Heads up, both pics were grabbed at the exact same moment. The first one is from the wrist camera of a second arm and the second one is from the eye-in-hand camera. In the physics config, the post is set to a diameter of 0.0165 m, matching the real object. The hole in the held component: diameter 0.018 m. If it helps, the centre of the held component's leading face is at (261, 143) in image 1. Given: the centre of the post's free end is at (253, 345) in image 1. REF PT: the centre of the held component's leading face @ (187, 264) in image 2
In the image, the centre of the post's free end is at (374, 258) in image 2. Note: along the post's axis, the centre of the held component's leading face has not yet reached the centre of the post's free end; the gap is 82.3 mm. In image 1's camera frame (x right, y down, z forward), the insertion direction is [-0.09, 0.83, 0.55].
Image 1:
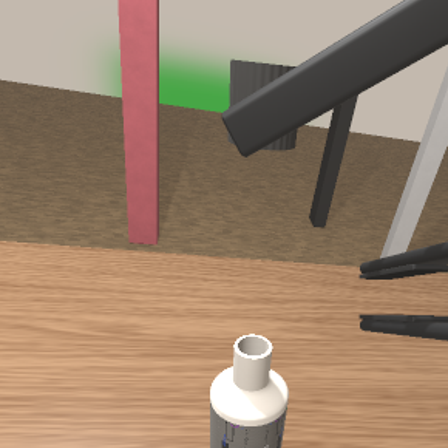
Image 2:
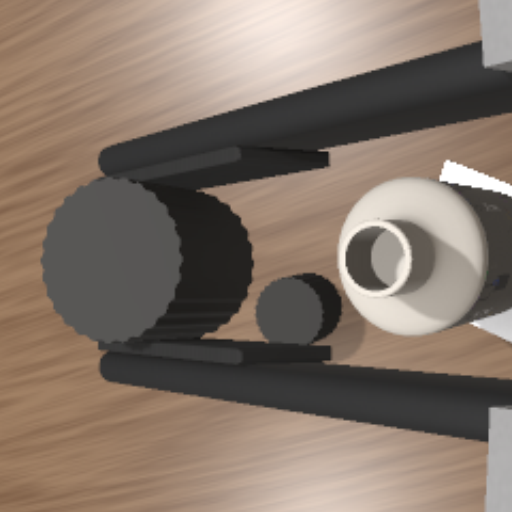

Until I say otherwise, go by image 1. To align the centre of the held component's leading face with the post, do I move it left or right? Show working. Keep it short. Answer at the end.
Leading end at (261, 143), post at (253, 345)
Gap along the axis ≈ 82.3 mm
Pushed straight on, it lands at (248, 343)
Its miss has a component of 5.3 px left
Scale that way ≈ 2.32 px/mm
Offset = 5.3 / 2.32 = 2.3 mm
Answer: Right
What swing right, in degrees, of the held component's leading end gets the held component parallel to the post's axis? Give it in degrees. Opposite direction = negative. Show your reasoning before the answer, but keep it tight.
Leading end at (261, 143)
20 mm back along its center line: (266, 72)
If it were straight, that would be at (266, 72)
The difference has a component of 0.3 px right
At about 3.37 px/mm, that's 0.3 / 3.37 = 0.1 mm
Its back end leans asin(0.1 / 20) = 0° that way
Answer: 0
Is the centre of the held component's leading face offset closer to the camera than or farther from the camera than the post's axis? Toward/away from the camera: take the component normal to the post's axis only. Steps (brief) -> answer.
Image 1: leading end at (261, 143), post at (253, 345)
Image 2: leading end at (187, 264), post at (374, 258)
Let g be the gap along the axis, d the offset away from image 1's camera, and s the offset to the right in image 1
s ≈ -2.3 mm
In image 1 it looks 65.1 mm out along the axis: 0.78 g + 0.62 d + 0.01 s = 65.1
In image 2 it looks -0.8 mm across the axis (down is positive): -1.0 d - 0.1 s = -0.8
Solving: g = 82.7 mm, d = 1.0 mm
Answer: Farther
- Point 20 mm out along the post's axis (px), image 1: (256, 306)
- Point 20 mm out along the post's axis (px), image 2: (343, 260)
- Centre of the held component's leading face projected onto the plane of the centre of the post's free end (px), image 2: (364, 255)
